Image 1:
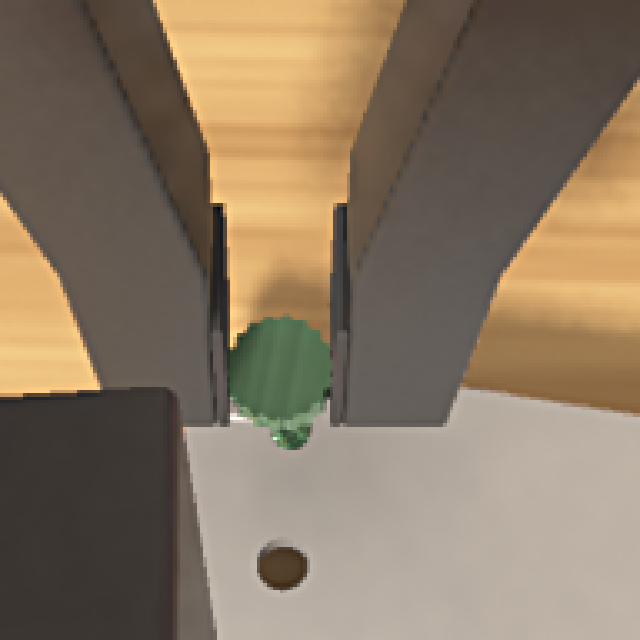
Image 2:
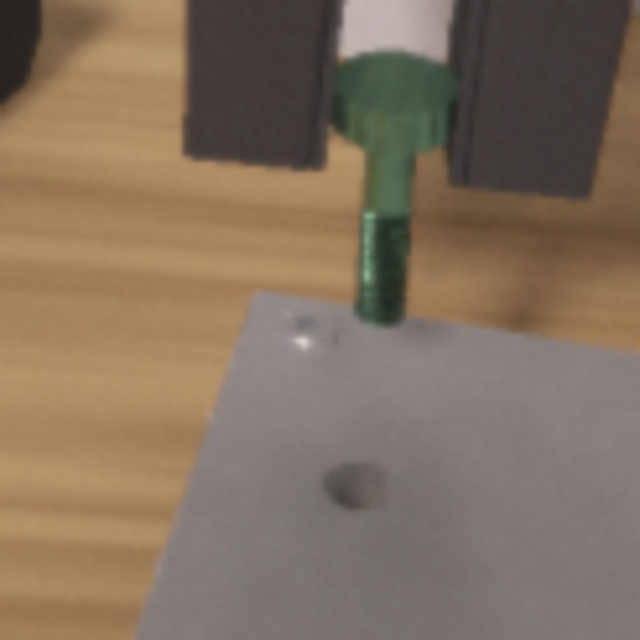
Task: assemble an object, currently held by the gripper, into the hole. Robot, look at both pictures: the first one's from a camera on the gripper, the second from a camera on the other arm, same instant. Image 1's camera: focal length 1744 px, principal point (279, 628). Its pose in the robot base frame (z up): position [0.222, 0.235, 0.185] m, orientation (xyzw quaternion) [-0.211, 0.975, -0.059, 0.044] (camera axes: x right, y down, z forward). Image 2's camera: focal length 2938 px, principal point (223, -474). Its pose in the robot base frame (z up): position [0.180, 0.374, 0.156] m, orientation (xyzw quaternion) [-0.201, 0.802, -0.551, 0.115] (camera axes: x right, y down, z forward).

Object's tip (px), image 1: (291, 431)
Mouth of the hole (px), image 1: (282, 564)
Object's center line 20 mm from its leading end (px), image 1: (279, 368)
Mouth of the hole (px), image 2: (359, 486)
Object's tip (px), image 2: (379, 314)
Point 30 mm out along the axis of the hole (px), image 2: (382, 136)
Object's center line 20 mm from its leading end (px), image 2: (395, 84)
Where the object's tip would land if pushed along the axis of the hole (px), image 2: (375, 380)
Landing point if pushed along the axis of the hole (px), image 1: (295, 446)
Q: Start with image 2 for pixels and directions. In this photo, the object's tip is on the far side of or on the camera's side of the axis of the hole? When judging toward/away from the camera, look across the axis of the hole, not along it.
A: Far side
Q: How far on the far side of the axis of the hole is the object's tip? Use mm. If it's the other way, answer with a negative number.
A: 12.2
